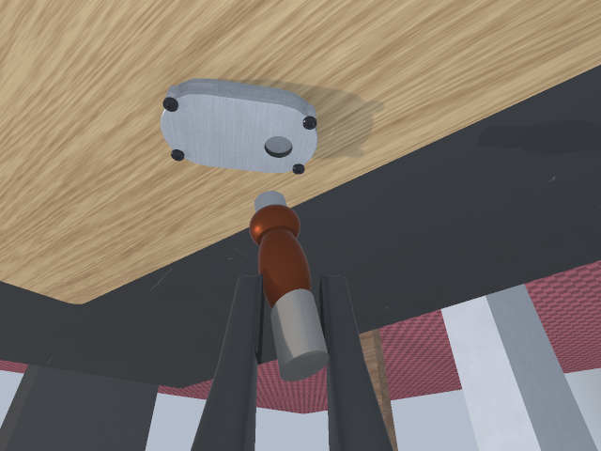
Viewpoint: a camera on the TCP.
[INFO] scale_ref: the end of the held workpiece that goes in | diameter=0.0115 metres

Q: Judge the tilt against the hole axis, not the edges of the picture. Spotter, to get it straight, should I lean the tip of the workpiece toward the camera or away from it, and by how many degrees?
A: Toward the camera, 2°
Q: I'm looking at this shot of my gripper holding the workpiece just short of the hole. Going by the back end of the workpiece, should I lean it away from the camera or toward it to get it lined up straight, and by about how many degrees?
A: Away from the camera, 2°
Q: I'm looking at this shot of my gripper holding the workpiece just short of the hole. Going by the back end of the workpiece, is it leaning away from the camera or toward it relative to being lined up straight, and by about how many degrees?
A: Toward the camera, 2°
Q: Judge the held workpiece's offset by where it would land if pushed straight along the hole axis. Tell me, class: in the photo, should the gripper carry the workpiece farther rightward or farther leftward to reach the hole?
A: It should carry it farther rightward.
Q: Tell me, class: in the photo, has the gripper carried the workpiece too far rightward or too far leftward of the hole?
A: It has carried it too far leftward.
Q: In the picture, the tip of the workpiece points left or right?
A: left
